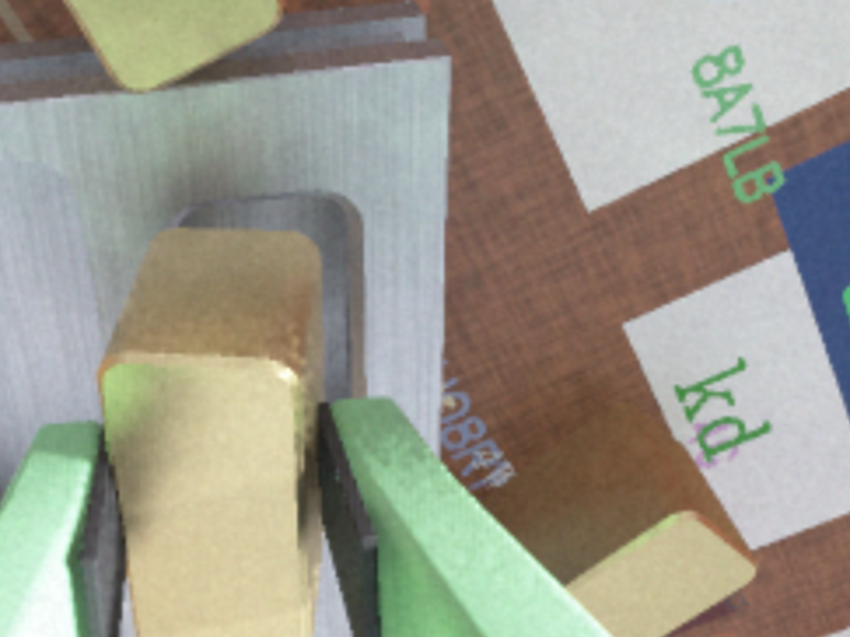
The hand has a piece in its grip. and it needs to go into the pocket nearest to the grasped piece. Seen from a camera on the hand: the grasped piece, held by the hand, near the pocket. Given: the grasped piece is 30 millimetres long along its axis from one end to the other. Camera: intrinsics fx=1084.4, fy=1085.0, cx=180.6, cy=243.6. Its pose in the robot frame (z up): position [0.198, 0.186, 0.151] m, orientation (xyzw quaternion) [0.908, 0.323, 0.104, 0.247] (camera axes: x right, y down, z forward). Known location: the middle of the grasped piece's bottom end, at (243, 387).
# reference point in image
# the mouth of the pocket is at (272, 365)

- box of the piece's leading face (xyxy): [153, 230, 320, 524]
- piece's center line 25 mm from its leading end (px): (215, 510)
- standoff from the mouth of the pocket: 8.2 mm
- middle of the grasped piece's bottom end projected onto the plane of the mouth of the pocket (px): (238, 353)
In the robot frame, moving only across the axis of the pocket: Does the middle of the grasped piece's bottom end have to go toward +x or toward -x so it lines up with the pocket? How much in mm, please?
+x, 5.5 mm
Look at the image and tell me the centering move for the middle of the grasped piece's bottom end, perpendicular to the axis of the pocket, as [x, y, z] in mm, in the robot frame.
[5.5, 1.5, 0.0]
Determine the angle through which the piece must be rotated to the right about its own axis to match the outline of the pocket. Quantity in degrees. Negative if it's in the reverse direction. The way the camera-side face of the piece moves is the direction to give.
-1.1
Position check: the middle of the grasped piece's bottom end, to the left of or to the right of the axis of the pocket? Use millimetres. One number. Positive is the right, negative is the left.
-4.8
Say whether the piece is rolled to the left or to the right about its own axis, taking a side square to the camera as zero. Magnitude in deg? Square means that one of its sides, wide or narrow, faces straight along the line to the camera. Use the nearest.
left, 12.8°
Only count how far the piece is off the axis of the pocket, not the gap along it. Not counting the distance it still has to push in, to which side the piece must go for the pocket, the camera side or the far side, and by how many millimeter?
To the far side, 3.1 mm.
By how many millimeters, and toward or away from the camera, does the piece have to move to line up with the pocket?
3.1 mm away from the camera.
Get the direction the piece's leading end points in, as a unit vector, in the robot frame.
[0.16, 0.14, -0.98]
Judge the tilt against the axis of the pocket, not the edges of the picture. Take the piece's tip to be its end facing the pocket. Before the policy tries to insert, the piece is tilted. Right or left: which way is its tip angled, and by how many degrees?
Right, 12.3 degrees
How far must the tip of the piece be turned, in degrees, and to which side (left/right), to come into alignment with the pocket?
12.3 degrees, left
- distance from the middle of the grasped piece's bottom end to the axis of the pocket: 5.7 mm
